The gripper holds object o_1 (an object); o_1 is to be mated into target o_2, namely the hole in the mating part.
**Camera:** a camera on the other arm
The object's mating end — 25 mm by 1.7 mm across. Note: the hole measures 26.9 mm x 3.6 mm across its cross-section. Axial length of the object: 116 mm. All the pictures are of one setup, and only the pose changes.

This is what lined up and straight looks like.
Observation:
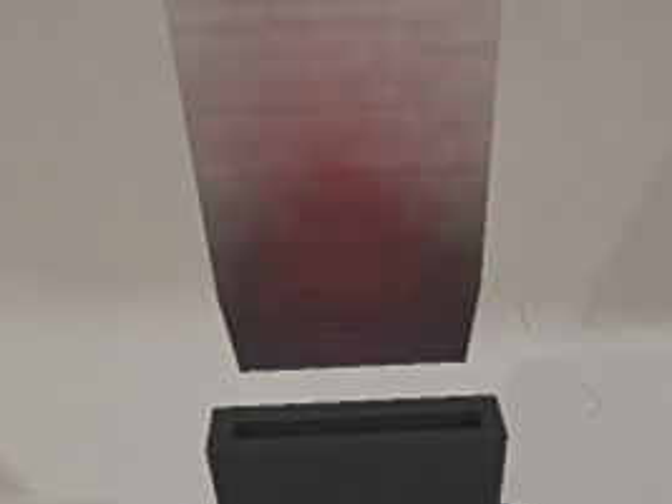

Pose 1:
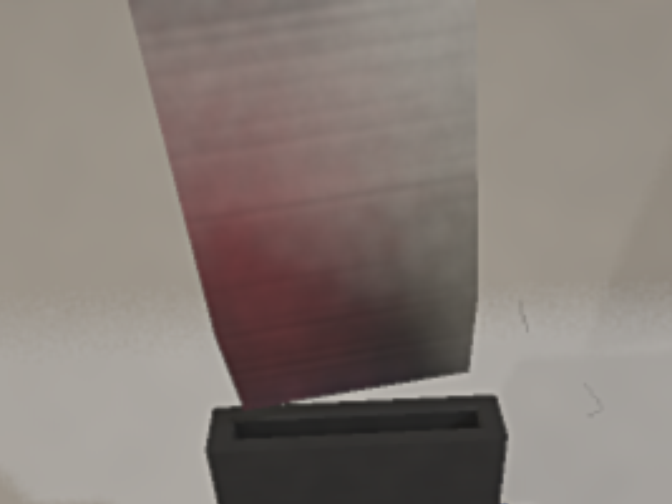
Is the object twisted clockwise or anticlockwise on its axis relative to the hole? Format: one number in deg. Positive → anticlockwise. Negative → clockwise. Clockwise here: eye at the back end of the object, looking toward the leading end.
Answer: 6
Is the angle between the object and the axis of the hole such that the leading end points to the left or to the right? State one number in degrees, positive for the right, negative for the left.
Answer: 4
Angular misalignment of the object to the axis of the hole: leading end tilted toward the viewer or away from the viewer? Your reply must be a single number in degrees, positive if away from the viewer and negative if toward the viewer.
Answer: -3
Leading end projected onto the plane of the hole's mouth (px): (358, 436)
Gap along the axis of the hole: 5.7 mm
